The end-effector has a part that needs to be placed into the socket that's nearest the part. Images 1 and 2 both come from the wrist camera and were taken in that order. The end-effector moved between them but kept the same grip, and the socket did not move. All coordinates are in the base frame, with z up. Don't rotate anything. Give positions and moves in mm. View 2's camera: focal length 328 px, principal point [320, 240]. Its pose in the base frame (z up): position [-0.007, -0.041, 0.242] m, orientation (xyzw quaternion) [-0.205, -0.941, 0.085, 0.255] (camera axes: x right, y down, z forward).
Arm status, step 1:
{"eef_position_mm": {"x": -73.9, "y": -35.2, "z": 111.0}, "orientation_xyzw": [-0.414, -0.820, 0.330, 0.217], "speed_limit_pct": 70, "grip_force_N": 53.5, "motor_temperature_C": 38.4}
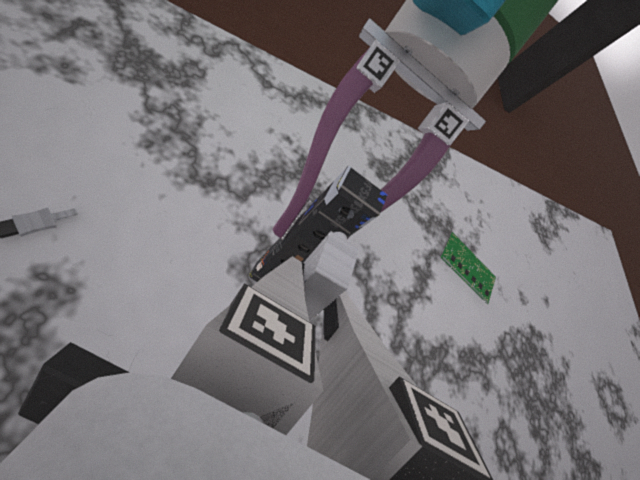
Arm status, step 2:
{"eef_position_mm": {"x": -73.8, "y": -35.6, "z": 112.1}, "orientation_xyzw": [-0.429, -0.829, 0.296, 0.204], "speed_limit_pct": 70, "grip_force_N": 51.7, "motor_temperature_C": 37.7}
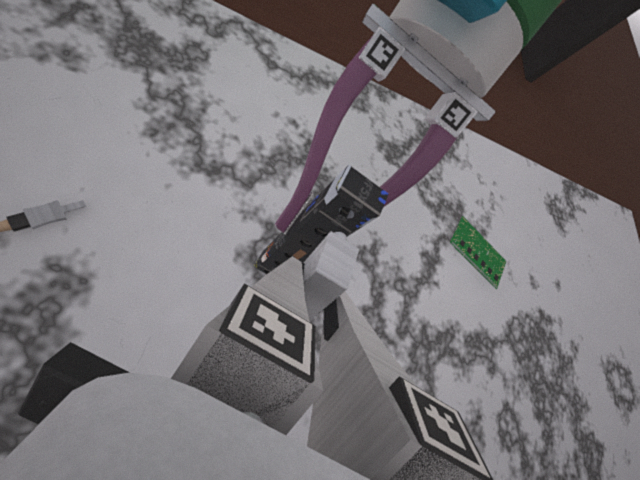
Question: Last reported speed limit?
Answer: 70%
